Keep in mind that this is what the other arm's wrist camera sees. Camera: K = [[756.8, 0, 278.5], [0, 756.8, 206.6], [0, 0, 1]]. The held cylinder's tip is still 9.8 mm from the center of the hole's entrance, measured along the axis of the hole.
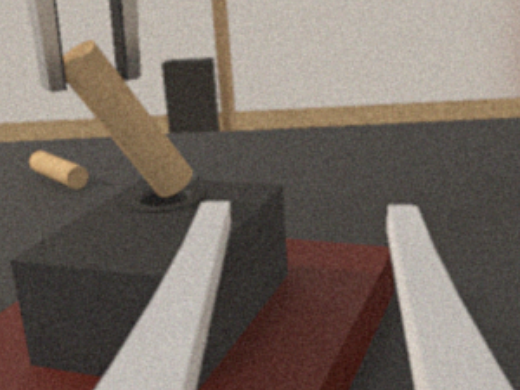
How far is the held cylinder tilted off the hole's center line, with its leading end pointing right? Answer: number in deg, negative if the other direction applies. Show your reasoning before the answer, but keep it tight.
Leading end at (174,181)
50 mm back along its center line: (101,89)
If it were straight, that would be at (160,59)
The difference has a component of 61.5 px left
At about 2.66 px/mm, that's 61.5 / 2.66 = 23.1 mm
Its back end leans asin(23.1 / 50) = 28° that way, so its leading end points right
Answer: 28
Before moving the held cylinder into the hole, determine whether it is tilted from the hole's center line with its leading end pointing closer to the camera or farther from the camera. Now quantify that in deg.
farther, 15 degrees
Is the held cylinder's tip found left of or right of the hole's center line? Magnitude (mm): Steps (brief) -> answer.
Leading end at (174,181), hole at (163,196)
Gap along the axis ≈ 9.8 mm
Pushed straight in, it lands at (177,203)
Its miss has a component of 12.6 px right
Scale that way ≈ 2.39 px/mm
Offset = 12.6 / 2.39 = 5.3 mm
Answer: right, 5.3 mm
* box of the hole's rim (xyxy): [139, 188, 187, 204]
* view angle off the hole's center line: 71 degrees
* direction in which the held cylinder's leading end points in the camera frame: [0.46, 0.67, 0.58]
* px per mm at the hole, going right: 2.4
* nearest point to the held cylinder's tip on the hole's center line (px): (160,174)
